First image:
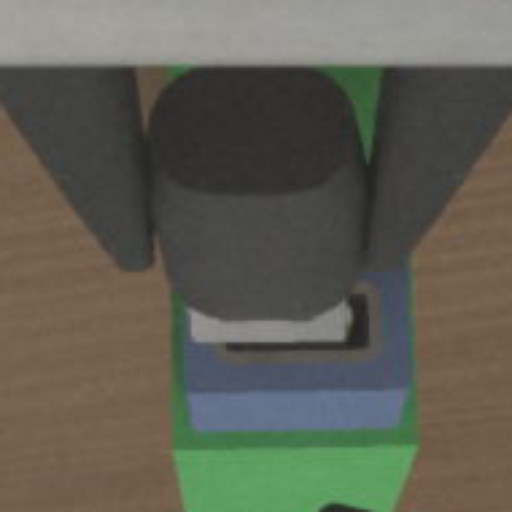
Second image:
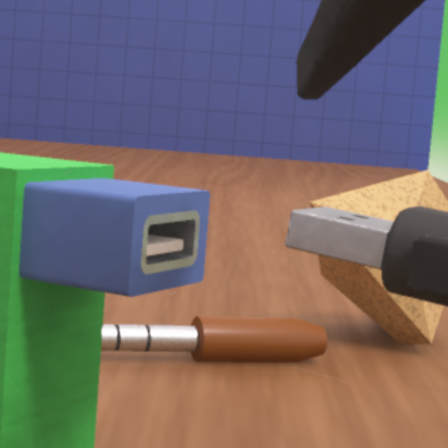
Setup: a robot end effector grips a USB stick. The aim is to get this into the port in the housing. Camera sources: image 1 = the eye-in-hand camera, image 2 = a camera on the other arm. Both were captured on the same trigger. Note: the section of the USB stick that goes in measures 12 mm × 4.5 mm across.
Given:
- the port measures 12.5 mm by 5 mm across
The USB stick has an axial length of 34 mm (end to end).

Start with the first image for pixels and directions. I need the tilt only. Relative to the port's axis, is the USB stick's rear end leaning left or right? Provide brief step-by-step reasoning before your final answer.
Leading end at x=269, y=315
30 mm back along its center line: x=253, y=152
If it were straight, that would be at x=271, y=194
The difference has a component of 17.7 px left
At about 15.54 px/mm, that's 17.7 / 15.54 = 1.1 mm
Its rear end leans asin(1.1 / 30) = 2° that way, so its leading end points right
Answer: Left
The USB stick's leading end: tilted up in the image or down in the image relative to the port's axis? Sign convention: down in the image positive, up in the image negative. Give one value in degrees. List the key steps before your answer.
Leading end at x=269, y=315
30 mm back along its center line: x=253, y=152
If it were straight, that would be at x=271, y=194
The difference has a component of 42.6 px up in the image
At about 14.85 px/mm, that's 42.6 / 14.85 = 2.9 mm
Its rear end leans asin(2.9 / 30) = 6° that way, so its leading end points down in the image
Answer: +6
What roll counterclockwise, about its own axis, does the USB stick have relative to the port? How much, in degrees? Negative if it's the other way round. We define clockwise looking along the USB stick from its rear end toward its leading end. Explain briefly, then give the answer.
Across its leading end, its midline runs from x=193, y=316 to x=345, y=315
Matched to the port, that would run from x=193, y=318 to x=345, y=313
So it's rolled about 1° clockwise
Answer: -1
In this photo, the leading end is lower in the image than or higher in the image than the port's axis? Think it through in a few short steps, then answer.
Leading end at x=269, y=315, port at x=296, y=322
Gap along the axis ≈ 16.9 mm
Pushed straight in, it lands at x=268, y=366
Its miss has a component of 43.8 px down in the image
Scale that way ≈ 11.15 px/mm
Offset = 43.8 / 11.15 = 3.9 mm
Answer: Lower
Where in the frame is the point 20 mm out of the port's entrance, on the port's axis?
x=301, y=256
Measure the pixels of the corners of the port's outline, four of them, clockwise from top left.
x=224, y=296, x=367, y=293, x=369, y=349, x=225, y=352
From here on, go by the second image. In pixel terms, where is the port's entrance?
x=171, y=241
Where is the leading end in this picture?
x=305, y=225
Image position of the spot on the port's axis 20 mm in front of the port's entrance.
x=318, y=262
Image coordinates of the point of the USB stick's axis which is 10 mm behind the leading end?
x=384, y=244
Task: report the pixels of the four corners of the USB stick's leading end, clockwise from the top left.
x=291, y=209, x=325, y=206, x=319, y=241, x=284, y=247
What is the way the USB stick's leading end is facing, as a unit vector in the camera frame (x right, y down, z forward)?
[-0.86, -0.21, 0.47]
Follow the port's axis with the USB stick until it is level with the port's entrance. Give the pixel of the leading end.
x=183, y=210
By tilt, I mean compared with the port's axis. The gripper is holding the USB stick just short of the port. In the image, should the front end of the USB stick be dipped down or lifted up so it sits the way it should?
down
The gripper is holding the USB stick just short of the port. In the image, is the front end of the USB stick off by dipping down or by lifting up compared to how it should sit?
up
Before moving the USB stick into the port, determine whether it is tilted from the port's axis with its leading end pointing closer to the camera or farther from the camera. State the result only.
Closer
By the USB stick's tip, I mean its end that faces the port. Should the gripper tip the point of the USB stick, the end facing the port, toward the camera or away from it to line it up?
Away from it
